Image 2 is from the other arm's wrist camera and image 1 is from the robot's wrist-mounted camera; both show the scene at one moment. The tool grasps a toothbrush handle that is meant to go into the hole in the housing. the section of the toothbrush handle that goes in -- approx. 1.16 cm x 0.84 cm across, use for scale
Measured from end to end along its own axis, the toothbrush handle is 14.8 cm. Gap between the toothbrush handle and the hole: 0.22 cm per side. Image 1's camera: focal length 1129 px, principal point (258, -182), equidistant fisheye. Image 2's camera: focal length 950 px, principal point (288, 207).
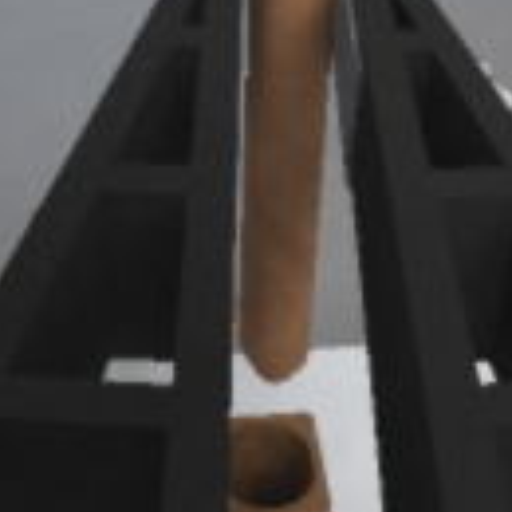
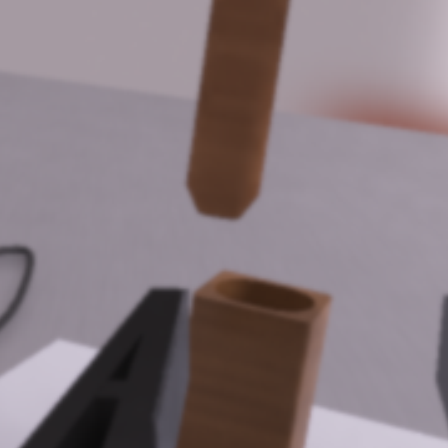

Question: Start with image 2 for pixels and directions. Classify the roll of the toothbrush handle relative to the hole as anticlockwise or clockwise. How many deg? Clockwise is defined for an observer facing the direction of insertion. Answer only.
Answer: anticlockwise, 15 degrees

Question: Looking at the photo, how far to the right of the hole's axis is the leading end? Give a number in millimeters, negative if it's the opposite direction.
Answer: -9

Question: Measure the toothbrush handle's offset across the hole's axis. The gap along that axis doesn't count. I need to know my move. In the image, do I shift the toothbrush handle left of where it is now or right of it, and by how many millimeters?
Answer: Right of it, 9 mm

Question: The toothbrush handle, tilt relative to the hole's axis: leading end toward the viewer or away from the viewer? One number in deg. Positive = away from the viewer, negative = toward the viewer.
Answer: 0

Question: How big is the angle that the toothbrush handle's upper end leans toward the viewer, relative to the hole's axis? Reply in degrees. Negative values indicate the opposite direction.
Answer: 0

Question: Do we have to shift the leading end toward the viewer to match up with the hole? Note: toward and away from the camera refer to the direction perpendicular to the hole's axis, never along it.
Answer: yes

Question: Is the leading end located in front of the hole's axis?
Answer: no
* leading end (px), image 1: (271, 365)
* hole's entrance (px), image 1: (266, 464)
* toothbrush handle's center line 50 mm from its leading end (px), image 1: (287, 72)
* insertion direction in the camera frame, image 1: [-0.03, 0.94, 0.34]
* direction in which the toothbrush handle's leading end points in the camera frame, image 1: [-0.03, 0.94, 0.34]
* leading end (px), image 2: (218, 214)
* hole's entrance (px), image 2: (264, 294)
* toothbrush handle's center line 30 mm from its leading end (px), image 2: (247, 22)
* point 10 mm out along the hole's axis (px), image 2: (275, 233)
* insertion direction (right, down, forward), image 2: [-0.16, 0.96, 0.22]
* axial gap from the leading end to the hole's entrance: 11 mm
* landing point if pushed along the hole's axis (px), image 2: (209, 278)
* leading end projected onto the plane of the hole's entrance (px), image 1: (269, 412)
